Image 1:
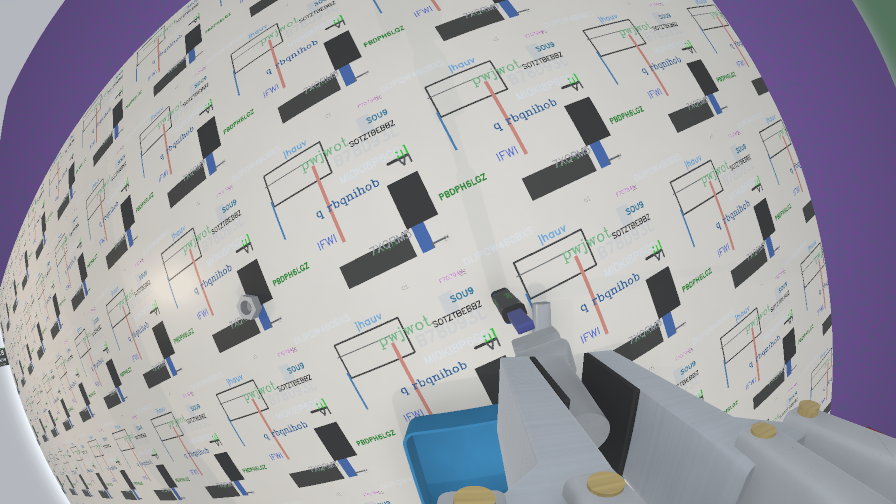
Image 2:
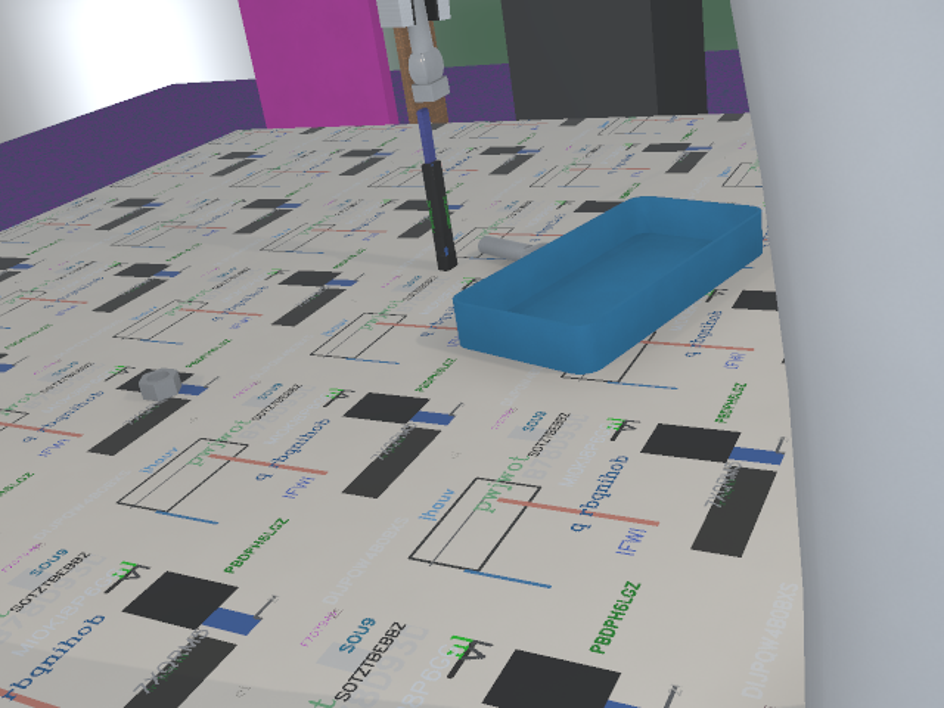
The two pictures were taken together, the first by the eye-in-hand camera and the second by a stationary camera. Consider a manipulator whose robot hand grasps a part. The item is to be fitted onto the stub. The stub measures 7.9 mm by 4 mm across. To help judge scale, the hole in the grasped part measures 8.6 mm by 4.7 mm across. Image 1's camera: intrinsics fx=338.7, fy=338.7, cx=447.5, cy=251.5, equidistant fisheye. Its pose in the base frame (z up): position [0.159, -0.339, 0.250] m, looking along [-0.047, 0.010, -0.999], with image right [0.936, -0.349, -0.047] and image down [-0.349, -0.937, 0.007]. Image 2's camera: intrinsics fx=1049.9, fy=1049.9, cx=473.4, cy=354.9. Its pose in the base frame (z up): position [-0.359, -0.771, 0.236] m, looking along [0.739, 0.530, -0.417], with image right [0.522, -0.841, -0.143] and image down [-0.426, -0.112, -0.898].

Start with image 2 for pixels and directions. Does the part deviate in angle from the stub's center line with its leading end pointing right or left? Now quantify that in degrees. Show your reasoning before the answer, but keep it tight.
Leading end at [432, 97]
50 mm back along its center line: [415, 14]
If it were straight, that would be at [419, 13]
The difference has a component of 3.4 px left
At about 1.68 px/mm, that's 3.4 / 1.68 = 2.0 mm
Its rear end leans asin(2.0 / 50) = 2° that way, so its leading end points right
=> right, 2°
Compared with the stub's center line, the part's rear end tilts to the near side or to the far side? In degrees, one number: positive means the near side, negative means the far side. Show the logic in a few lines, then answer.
If it were straight, the part would be seen about 79° from end-on
It's seen about 77° from end-on
Its rear end leans 79 - 77 = 2° to the near side, so its leading end points to the far side
=> +2
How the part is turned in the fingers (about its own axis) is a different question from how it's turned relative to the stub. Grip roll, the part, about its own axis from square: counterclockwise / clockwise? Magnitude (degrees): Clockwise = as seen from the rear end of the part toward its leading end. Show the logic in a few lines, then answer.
Across its leading end, its midline runs from [422, 97] to [442, 97]
Square in the fingers, that would run from [425, 96] to [439, 98]
So it's rolled about 20° counterclockwise
=> counterclockwise, 20°
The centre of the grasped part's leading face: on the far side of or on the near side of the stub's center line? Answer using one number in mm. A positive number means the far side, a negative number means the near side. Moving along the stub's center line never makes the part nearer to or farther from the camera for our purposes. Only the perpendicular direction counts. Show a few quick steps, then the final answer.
Image 2: leading end at [432, 97], stub at [422, 109]
Image 1: leading end at [537, 348], stub at [526, 328]
Let g be the gap along the axis, d the offset away from image 2's camera, and s the offset to the right in image 2
s ≈ 7.5 mm
In image 2 it looks 5.8 mm out along the axis: 0.98 g + 0.19 d = 5.8
In image 1 it looks -1.6 mm across the axis (right is positive): 0.95 d + 0.31 s = -1.6
Solving: g = 6.7 mm, d = -4.1 mm
=> -4.1
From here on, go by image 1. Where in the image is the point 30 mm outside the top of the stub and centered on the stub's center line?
[541, 347]
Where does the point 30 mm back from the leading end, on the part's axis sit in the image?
[550, 374]
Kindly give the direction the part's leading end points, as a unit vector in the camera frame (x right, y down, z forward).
[0.10, -0.01, 0.99]
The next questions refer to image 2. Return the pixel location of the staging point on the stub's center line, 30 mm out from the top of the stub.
[414, 60]
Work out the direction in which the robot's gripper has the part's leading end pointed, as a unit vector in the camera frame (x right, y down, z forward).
[0.18, 0.88, 0.45]
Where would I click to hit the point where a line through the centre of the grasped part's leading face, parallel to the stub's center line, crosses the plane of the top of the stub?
[434, 108]
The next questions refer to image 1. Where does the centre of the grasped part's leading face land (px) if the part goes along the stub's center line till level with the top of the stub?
[534, 344]
